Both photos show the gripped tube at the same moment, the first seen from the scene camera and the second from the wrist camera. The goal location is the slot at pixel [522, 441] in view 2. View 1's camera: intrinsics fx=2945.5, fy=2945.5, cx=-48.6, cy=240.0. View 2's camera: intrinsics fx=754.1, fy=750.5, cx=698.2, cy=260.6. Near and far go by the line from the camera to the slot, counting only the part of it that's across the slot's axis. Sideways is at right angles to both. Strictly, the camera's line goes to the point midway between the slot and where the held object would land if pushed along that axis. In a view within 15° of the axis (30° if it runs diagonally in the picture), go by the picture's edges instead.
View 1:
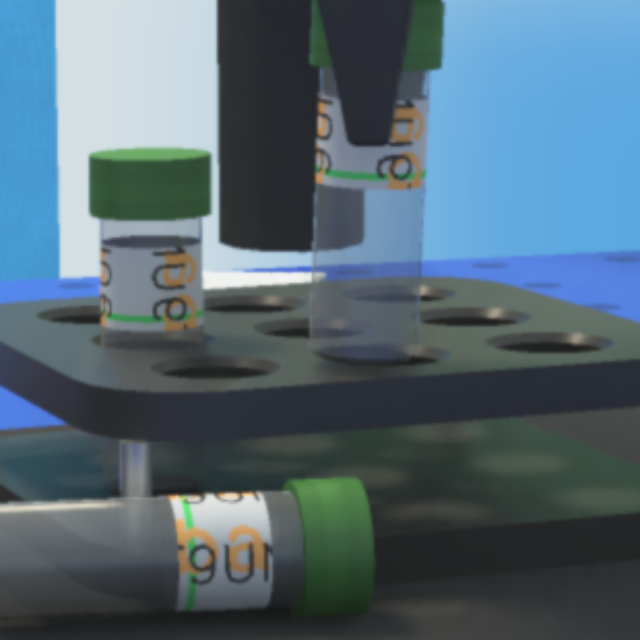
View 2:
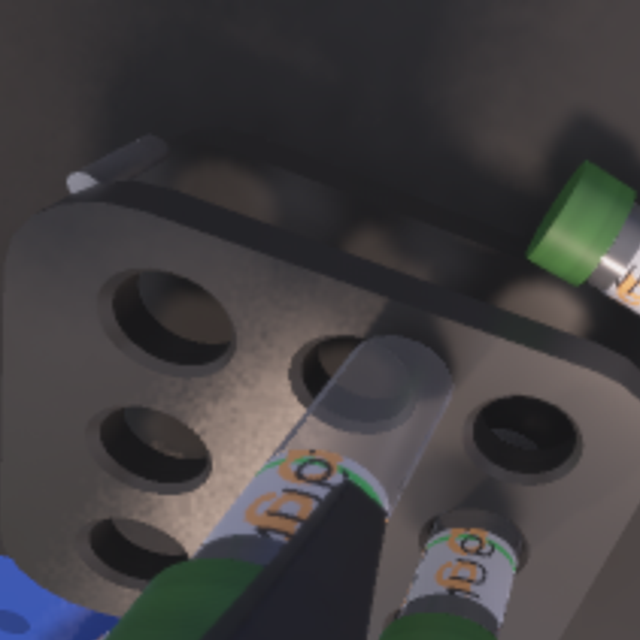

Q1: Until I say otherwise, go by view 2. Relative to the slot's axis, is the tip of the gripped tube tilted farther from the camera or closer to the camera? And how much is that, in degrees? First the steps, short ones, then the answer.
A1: If it were straight, the gripped tube would be seen about 42° from end-on
It's seen about 41° from end-on
Its rear end leans 42 - 41 = 1° closer to the camera, so its tip points farther from the camera
Answer: Farther, 1°

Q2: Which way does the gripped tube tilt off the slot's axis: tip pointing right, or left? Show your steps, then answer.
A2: Tip at (401, 377)
20 mm back along its center line: (350, 458)
If it were straight, that would be at (354, 462)
The difference has a component of 5.5 px left
At about 7.33 px/mm, that's 5.5 / 7.33 = 0.8 mm
Its rear end leans asin(0.8 / 20) = 2° that way, so its tip points right
Answer: Right

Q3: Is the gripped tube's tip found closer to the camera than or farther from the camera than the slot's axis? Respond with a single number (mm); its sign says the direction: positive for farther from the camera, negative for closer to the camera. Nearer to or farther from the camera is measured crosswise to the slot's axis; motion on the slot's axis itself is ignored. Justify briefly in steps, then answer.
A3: View 2: tip at (401, 377), slot at (522, 441)
View 1: tip at (362, 355), slot at (215, 367)
Let g be the gap along the axis, d the offset away from view 2's camera, and s the offset to the right in view 2
s ≈ -23.0 mm
In view 2 it looks -5.6 mm out along the axis: 0.69 g + 0.72 d + 0.08 s = -5.6
In view 1 it looks 1.9 mm out along the axis: 0.98 g + 0.16 d - 0.06 s = 1.9
Solving: g = 1.6 mm, d = -6.8 mm
Answer: -6.8

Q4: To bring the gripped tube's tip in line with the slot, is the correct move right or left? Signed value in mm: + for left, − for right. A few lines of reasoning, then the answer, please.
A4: Tip at (401, 377), slot at (522, 441)
Gap along the axis ≈ 1.5 mm
Pushed straight in, it lands at (404, 371)
Its miss has a component of 136.0 px left
Scale that way ≈ 5.9 px/mm
Offset = 136.0 / 5.9 = 23.1 mm
Answer: -23.1
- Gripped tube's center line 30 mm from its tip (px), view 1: (370, 172)
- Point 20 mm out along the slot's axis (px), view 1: (214, 246)
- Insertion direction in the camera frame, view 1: [0.02, 0.99, 0.13]
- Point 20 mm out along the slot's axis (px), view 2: (497, 530)
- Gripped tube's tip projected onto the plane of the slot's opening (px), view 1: (362, 364)

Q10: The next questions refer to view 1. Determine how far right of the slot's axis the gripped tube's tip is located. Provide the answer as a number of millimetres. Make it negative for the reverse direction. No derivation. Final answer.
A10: 23.8

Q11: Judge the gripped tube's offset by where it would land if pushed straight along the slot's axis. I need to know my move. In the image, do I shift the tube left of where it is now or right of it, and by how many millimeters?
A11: Left of it, 23.8 mm
